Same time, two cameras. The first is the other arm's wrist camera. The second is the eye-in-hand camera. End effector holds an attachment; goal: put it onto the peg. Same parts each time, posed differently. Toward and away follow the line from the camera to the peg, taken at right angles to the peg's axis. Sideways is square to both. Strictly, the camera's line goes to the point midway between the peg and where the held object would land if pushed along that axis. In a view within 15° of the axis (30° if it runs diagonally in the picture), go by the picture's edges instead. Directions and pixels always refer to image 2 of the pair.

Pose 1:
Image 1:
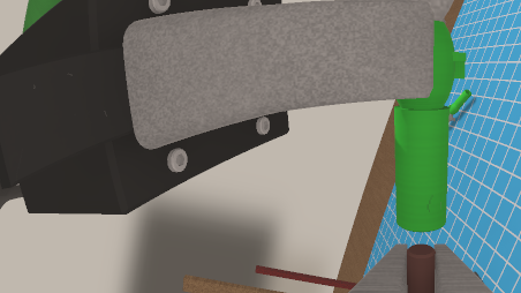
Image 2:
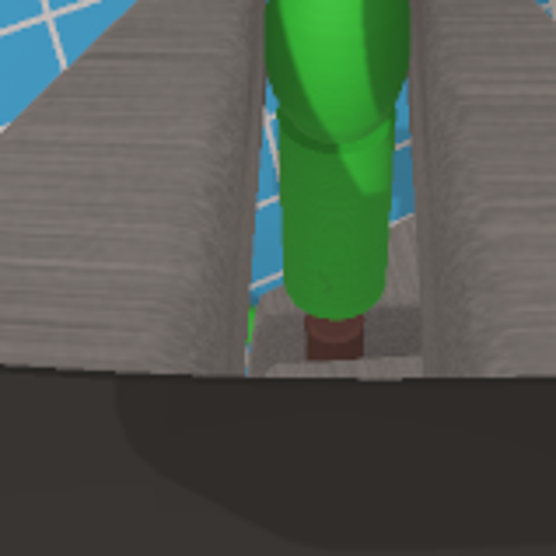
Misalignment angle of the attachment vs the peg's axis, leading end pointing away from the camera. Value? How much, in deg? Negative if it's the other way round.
0

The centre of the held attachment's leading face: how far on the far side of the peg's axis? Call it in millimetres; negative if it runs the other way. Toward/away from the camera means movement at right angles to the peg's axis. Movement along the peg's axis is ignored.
0.0
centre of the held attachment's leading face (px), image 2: [335, 279]
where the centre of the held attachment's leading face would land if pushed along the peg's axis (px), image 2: [334, 316]

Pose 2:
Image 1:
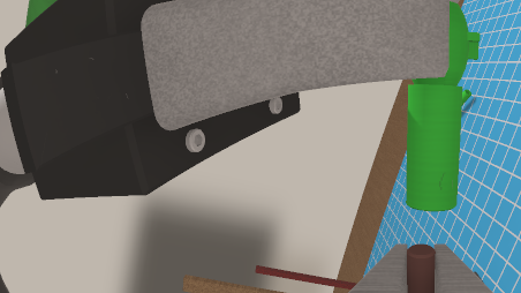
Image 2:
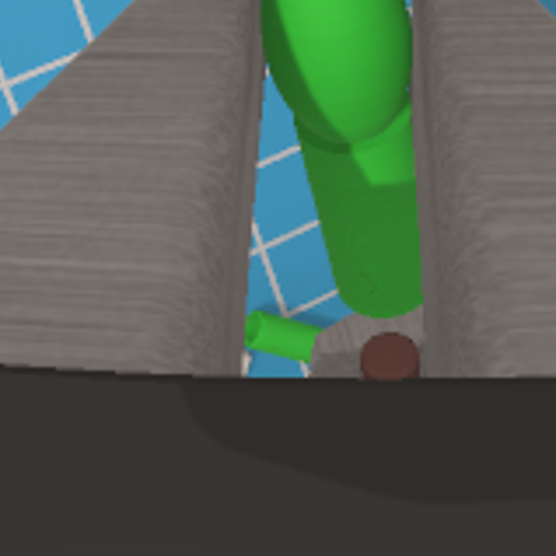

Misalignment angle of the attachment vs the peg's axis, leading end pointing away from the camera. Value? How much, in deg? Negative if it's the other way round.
0

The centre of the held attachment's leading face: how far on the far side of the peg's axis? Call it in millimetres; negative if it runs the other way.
2.1
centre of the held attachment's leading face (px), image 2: [386, 278]
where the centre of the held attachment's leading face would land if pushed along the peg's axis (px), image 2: [389, 337]

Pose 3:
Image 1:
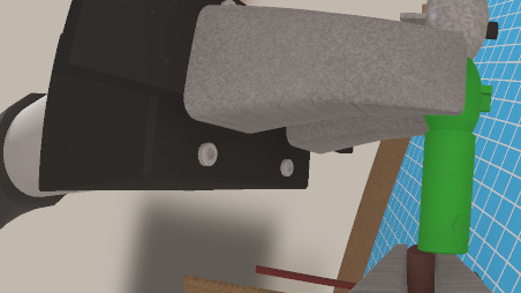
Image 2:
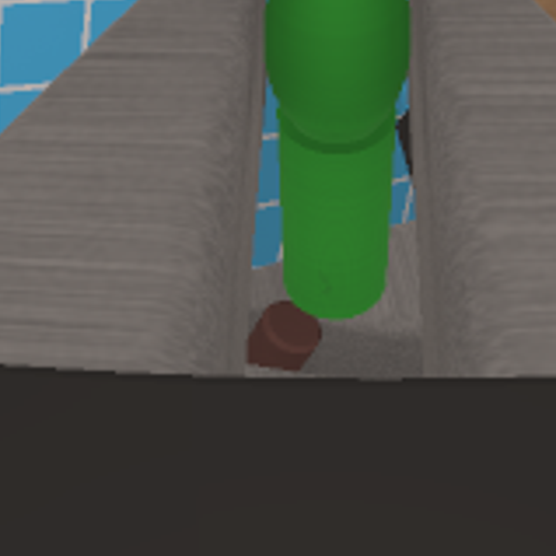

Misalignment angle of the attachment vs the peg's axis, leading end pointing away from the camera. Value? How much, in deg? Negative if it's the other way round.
11

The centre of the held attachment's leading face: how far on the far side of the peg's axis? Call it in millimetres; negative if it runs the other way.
6.4
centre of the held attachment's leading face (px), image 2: [335, 279]
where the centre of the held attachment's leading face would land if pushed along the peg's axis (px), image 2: [327, 290]

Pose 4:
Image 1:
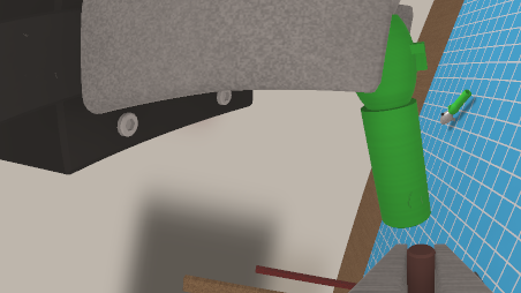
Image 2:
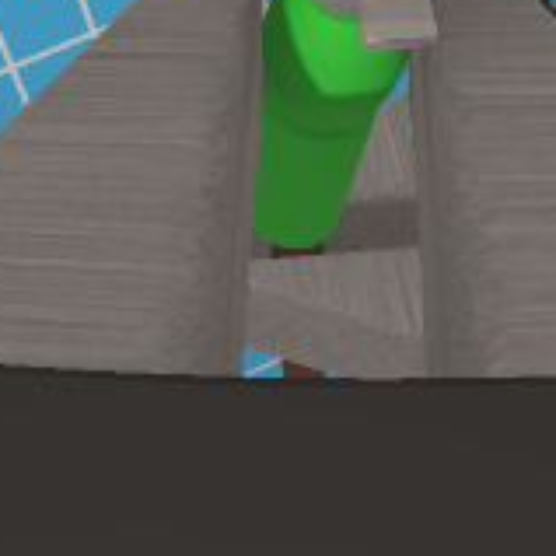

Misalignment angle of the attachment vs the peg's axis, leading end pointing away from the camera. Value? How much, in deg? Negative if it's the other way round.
6

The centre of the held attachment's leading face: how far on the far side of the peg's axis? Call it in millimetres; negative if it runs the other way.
-3.2
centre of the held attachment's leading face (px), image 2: [293, 204]
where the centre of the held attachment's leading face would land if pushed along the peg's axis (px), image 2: [295, 240]

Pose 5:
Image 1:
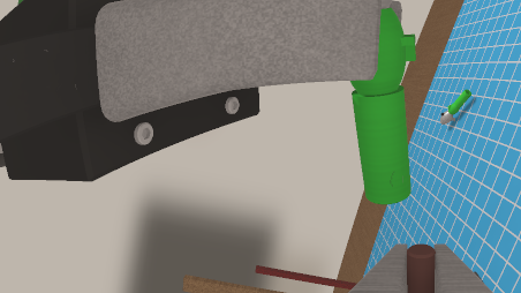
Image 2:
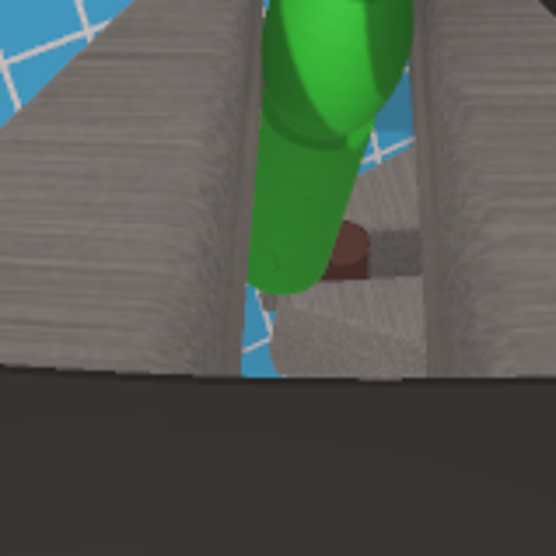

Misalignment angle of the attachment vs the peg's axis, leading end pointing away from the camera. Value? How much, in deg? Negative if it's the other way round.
1

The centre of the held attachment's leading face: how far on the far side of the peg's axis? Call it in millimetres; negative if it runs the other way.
-8.9
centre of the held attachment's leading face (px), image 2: [278, 253]
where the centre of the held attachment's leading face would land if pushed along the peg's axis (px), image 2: [281, 304]

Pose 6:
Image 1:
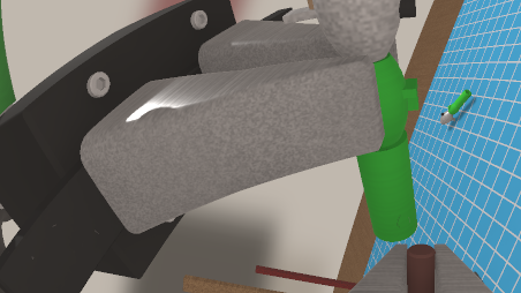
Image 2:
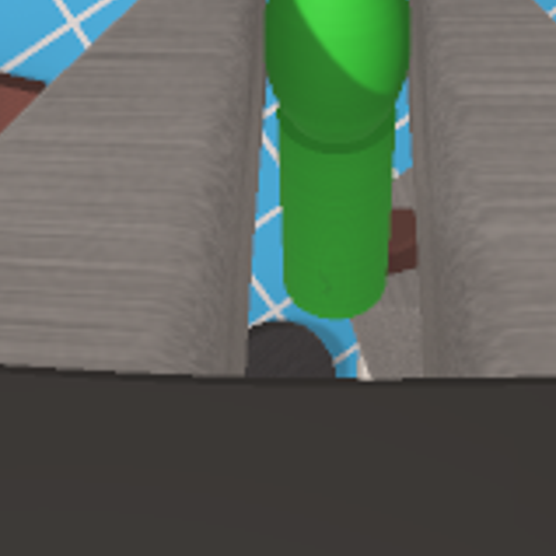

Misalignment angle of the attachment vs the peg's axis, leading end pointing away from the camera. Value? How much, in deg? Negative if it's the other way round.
8

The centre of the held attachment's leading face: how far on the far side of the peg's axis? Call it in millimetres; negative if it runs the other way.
-4.8
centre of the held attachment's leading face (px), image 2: [335, 279]
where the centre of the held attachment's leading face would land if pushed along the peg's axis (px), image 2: [342, 292]
